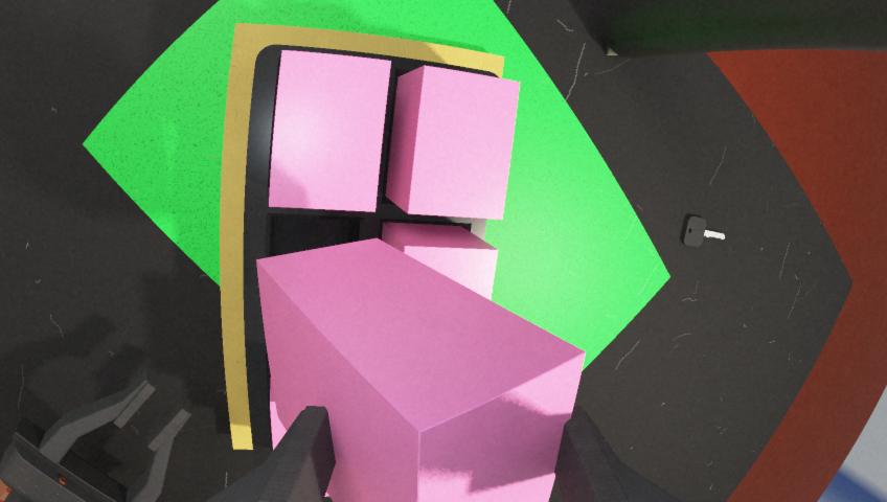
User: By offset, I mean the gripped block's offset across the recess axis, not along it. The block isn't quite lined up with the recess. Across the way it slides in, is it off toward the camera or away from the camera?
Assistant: toward
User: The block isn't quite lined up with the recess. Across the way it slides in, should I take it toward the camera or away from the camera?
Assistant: away
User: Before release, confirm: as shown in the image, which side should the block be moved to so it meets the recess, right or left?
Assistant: Left
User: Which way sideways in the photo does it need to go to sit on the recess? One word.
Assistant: left
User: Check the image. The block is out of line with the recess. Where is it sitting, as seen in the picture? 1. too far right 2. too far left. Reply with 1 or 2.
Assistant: 1
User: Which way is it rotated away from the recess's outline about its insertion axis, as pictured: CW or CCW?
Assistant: CCW
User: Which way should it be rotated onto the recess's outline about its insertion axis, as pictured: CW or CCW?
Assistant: CW
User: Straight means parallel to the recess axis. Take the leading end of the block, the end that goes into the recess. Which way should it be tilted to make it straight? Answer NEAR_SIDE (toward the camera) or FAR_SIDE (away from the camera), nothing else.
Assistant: FAR_SIDE
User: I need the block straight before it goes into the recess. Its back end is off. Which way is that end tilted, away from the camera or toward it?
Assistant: Away from the camera.
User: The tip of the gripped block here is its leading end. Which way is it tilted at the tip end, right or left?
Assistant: left
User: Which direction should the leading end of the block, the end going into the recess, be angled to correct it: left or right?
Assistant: right
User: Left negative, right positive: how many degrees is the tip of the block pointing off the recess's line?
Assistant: -19°
